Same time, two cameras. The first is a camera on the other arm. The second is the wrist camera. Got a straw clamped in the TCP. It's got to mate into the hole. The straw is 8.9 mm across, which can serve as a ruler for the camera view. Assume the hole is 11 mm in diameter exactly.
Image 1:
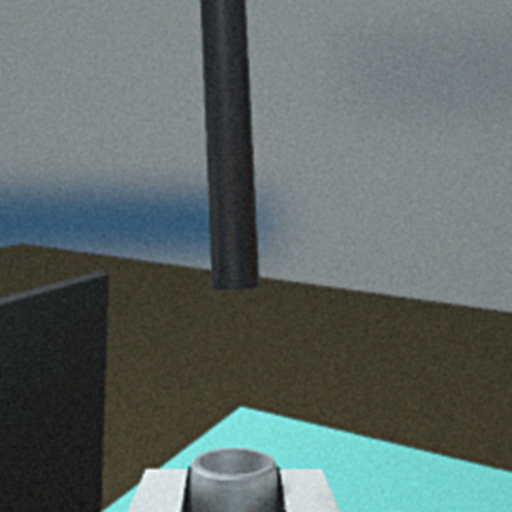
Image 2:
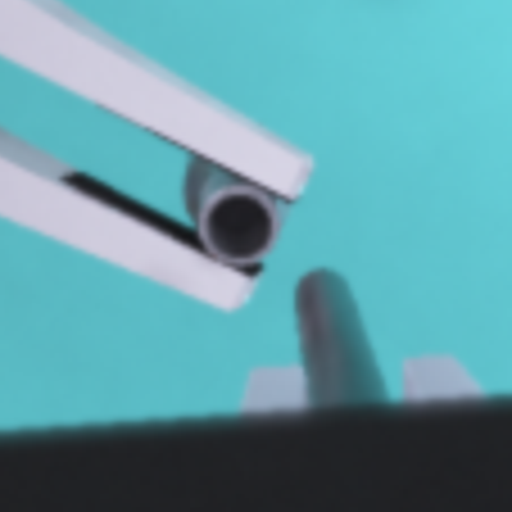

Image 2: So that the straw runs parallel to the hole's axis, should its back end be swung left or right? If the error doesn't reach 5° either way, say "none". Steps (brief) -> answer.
Tip at (322, 297)
50 mm back along its center line: (337, 357)
If it were straight, that would be at (345, 381)
The difference has a component of 7.7 px left
At about 8.11 px/mm, that's 7.7 / 8.11 = 0.9 mm
Its back end leans asin(0.9 / 50) = 1° that way, so its tip points right
Answer: none
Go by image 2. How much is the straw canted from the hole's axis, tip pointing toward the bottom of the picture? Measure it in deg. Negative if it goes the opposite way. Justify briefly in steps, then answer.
Tip at (322, 297)
50 mm back along its center line: (337, 357)
If it were straight, that would be at (345, 381)
The difference has a component of 24.3 px toward the top of the picture
At about 7.85 px/mm, that's 24.3 / 7.85 = 3.1 mm
Its back end leans asin(3.1 / 50) = 4° that way, so its tip points toward the bottom of the picture
Answer: 4
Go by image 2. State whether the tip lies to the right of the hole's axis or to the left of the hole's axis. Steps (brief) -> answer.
Tip at (322, 297), hole at (239, 226)
Gap along the axis ≈ 25.3 mm
Pushed straight in, it lands at (314, 265)
Its miss has a component of 74.2 px right
Scale that way ≈ 5.99 px/mm
Offset = 74.2 / 5.99 = 12.4 mm
Answer: Right
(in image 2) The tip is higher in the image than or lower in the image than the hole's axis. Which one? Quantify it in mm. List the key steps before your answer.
Tip at (322, 297), hole at (239, 226)
Gap along the axis ≈ 25.3 mm
Pushed straight in, it lands at (314, 265)
Its miss has a component of 40.7 px toward the bottom of the picture
Scale that way ≈ 5.89 px/mm
Offset = 40.7 / 5.89 = 6.9 mm
Answer: 6.9 mm lower
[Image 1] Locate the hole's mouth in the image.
(233, 461)
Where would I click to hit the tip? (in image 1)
(236, 286)
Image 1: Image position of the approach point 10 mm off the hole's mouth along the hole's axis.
(233, 394)
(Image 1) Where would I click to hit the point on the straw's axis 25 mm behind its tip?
(229, 149)
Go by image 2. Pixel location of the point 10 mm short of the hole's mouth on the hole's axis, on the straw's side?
(239, 237)
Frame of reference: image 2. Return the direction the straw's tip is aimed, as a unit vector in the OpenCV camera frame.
[-0.10, -0.21, 0.97]
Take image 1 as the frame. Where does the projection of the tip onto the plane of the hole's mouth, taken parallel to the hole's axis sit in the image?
(236, 432)
